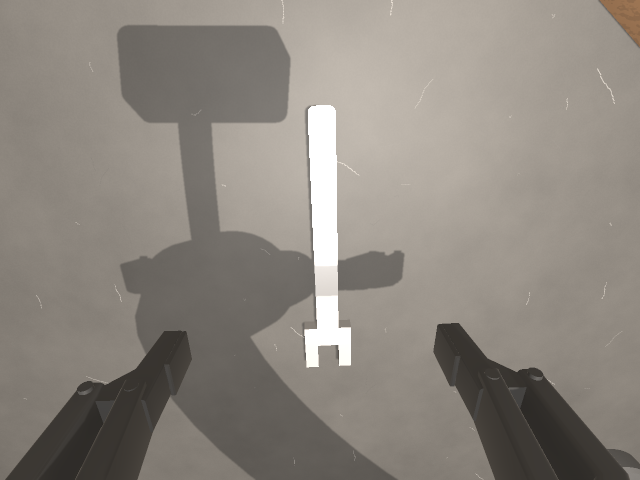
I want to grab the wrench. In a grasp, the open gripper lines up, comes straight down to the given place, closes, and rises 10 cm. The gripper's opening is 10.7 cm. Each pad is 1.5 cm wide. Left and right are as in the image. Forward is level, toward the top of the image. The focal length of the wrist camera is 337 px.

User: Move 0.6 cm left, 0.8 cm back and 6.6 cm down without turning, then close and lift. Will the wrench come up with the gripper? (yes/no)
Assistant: no

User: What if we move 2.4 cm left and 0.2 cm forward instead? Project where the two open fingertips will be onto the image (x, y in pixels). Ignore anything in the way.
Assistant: (132, 343) and (380, 336)

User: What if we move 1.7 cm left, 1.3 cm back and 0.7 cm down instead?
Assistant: (161, 358) and (390, 351)

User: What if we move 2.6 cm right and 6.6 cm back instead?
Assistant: (261, 446) and (468, 438)

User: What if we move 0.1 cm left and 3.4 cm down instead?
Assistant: (207, 301) and (410, 296)
